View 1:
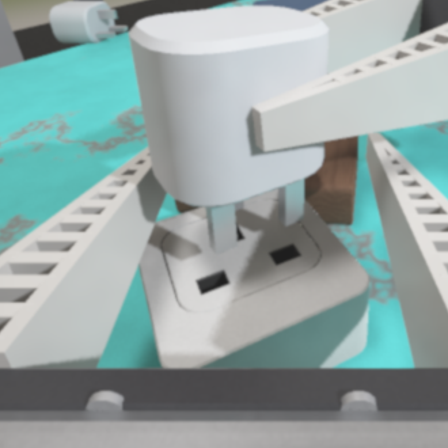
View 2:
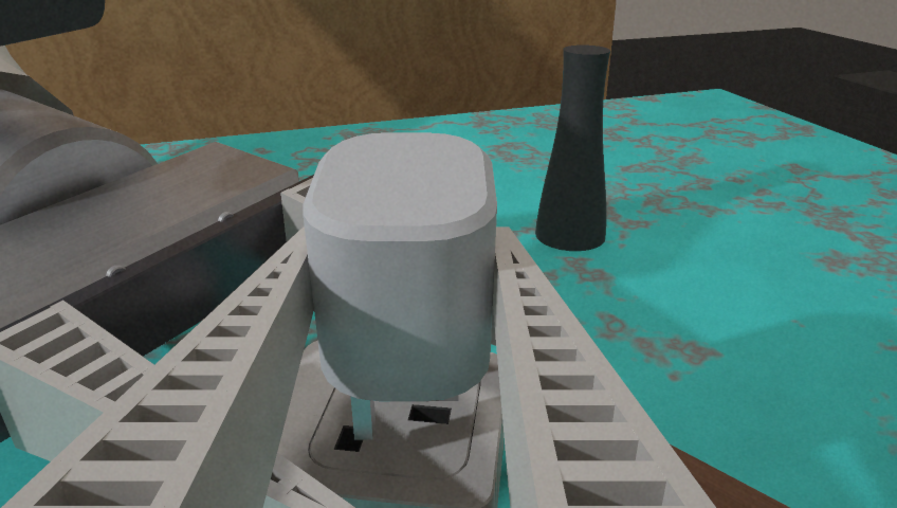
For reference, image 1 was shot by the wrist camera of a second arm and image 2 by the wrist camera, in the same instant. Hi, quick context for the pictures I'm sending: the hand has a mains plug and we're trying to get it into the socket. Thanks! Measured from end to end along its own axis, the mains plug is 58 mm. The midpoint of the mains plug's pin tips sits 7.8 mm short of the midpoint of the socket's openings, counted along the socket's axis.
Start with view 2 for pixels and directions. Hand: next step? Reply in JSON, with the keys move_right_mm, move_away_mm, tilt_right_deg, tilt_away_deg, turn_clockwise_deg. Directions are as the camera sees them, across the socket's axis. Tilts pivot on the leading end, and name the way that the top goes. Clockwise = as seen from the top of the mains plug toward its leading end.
{"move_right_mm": -2.6, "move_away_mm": 4.3, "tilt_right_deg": 0, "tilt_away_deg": 4, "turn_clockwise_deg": 8}
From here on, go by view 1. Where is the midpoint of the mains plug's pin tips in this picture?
(243, 216)
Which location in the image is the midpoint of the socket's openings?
(239, 247)
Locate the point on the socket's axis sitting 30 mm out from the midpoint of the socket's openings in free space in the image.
(225, 163)
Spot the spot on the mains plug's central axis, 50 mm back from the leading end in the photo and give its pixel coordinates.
(233, 54)
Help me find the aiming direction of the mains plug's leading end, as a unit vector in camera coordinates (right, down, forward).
[-0.01, 0.88, 0.47]
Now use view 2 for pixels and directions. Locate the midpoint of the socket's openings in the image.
(399, 411)
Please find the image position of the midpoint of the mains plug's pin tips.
(410, 396)
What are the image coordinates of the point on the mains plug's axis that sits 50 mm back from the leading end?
(404, 210)
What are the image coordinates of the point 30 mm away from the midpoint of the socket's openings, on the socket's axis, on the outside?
(395, 308)
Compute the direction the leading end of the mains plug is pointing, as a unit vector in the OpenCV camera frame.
[0.00, 0.85, 0.52]
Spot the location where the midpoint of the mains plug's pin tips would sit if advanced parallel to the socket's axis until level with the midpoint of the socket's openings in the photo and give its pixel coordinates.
(410, 422)
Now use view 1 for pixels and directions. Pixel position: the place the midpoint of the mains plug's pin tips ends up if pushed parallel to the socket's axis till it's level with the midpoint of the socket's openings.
(246, 236)
